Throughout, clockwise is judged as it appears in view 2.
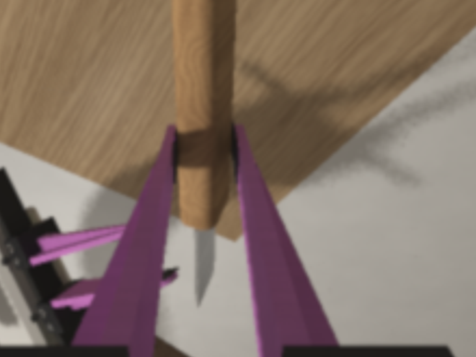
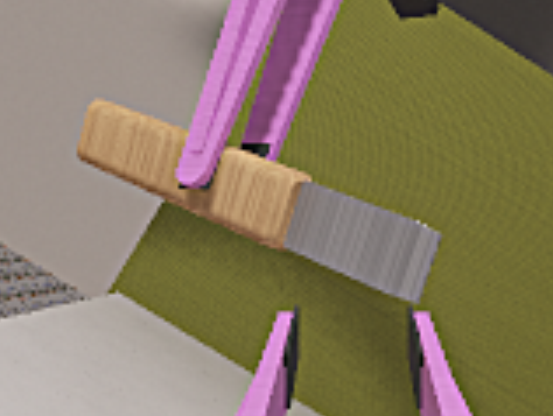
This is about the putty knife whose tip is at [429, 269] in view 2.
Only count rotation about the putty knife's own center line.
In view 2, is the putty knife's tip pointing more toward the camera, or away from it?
toward
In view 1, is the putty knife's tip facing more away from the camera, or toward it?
away
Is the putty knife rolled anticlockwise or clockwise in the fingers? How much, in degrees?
anticlockwise, 20 deg
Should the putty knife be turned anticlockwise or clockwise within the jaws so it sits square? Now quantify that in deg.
clockwise, 20 deg
